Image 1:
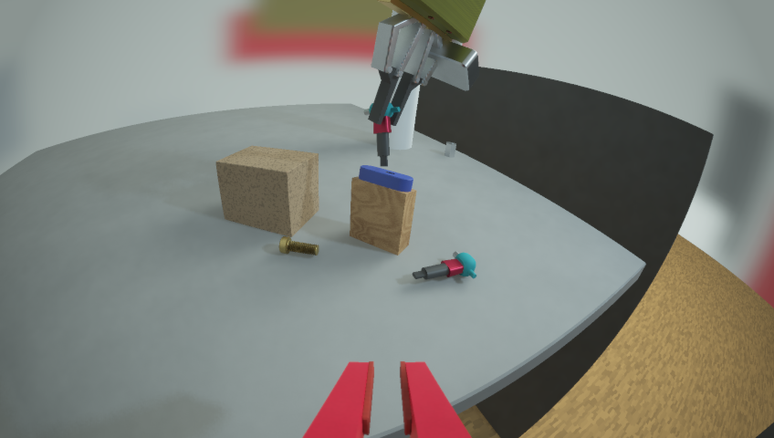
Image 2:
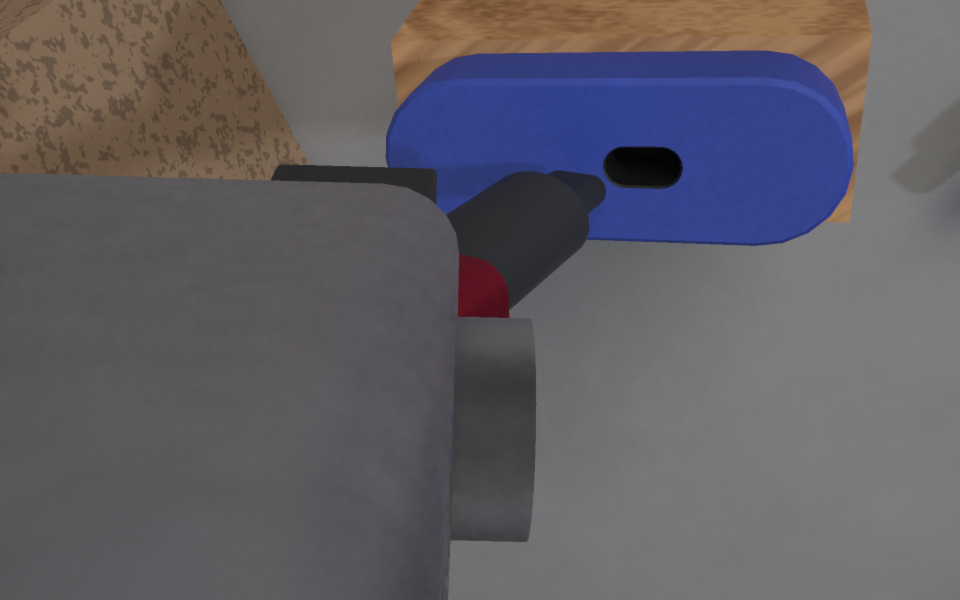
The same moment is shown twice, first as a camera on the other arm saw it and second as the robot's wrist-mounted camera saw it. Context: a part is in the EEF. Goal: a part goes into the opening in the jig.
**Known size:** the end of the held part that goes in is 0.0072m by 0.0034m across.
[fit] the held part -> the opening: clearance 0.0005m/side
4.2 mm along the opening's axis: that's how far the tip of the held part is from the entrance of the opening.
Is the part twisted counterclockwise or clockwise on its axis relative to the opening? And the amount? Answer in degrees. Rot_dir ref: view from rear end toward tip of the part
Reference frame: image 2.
1° clockwise

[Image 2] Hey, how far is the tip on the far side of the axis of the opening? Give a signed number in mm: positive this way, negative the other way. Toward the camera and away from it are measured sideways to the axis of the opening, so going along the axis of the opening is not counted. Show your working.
Image 2: tip at x=576, y=186, opening at x=642, y=167
Image 1: tip at x=384, y=166, opening at x=390, y=172
Let g be the gap along the axis, d the offset away from image 2's camera, and s the offset to the right in image 2
s ≈ -6.1 mm
In image 2 it looks 3.7 mm out along the axis: 0.37 g + 0.92 d + 0.07 s = 3.7
In image 1 it looks 4.6 mm out along the axis: 0.98 g - 0.14 d - 0.13 s = 4.6
Solving: g = 4.3 mm, d = 2.8 mm
Answer: 2.8

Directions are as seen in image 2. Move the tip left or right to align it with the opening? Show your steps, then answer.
Tip at x=576, y=186, opening at x=642, y=167
Gap along the axis ≈ 4.2 mm
Pushed straight in, it lands at x=582, y=172
Its miss has a component of 55.1 px left
Scale that way ≈ 9.08 px/mm
Offset = 55.1 / 9.08 = 6.1 mm
Answer: right

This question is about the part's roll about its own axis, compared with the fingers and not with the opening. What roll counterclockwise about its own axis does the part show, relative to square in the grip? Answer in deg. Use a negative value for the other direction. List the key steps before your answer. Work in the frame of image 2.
Across its tip, its midline runs from x=576, y=201 to x=576, y=171
Square in the fingers, that would run from x=575, y=201 to x=578, y=172
So it's rolled about 6° counterclockwise
Answer: 6

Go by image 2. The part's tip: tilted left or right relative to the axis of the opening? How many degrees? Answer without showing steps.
16° right
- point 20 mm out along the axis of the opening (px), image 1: x=394, y=150
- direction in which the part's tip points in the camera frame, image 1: [0.05, 0.98, 0.18]
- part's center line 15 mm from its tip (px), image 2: x=510, y=236
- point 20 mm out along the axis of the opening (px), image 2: x=620, y=247
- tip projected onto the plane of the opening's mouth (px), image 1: x=383, y=171
